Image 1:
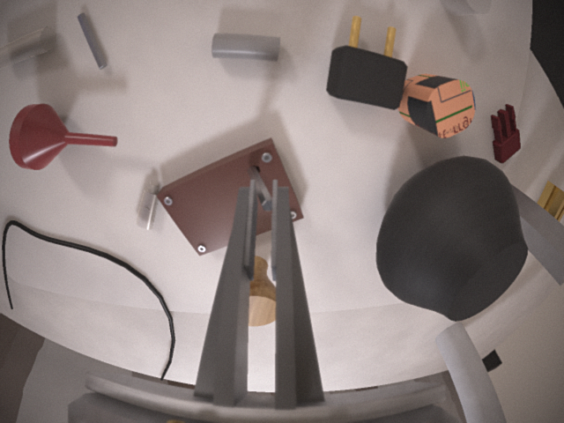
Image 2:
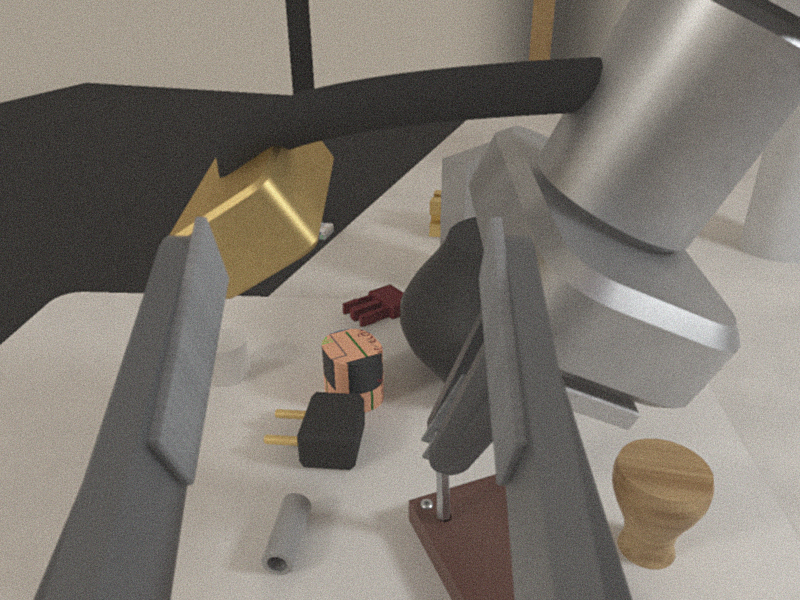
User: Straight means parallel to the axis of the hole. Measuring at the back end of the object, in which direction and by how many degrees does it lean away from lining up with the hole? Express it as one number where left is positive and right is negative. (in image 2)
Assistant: +3°
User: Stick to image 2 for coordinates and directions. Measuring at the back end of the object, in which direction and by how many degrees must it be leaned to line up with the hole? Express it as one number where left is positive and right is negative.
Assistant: -3°
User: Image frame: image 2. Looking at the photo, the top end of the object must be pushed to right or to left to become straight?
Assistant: right
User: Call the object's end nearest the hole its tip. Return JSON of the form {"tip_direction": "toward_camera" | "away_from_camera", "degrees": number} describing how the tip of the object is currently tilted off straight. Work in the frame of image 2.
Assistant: {"tip_direction": "toward_camera", "degrees": 10}
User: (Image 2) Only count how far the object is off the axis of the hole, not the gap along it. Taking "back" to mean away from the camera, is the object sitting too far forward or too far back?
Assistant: too far forward
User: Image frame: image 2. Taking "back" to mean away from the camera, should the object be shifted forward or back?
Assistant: back
